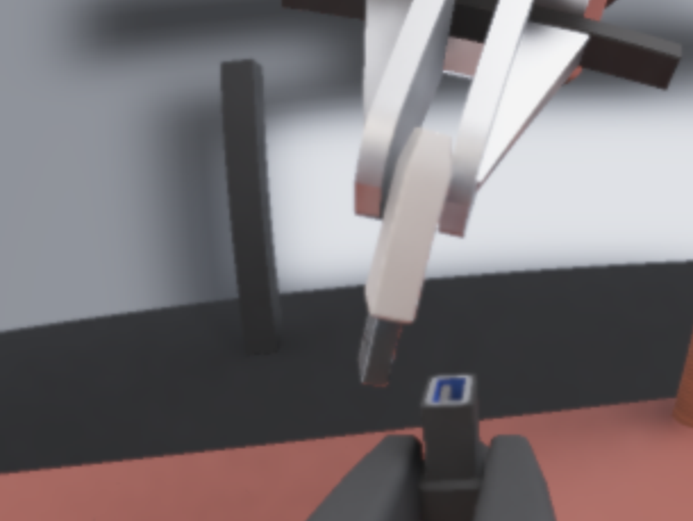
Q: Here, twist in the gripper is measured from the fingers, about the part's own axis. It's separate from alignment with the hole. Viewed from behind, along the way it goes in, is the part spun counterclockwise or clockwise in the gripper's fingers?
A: counterclockwise
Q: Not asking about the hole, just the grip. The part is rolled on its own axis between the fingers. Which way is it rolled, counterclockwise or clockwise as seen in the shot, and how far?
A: Counterclockwise, 14°
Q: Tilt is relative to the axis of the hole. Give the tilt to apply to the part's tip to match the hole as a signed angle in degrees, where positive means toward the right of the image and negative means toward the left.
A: +17°
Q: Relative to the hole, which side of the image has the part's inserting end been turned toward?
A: Left
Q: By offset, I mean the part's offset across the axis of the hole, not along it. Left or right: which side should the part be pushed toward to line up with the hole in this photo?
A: right
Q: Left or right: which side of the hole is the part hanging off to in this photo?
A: left
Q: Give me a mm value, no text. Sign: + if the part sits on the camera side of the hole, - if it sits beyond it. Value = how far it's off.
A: -6.2
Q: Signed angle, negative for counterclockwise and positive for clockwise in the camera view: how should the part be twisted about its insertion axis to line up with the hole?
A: 14°
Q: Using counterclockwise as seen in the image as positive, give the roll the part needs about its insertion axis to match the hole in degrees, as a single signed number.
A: -14
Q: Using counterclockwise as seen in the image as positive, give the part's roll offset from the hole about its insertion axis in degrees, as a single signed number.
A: 14
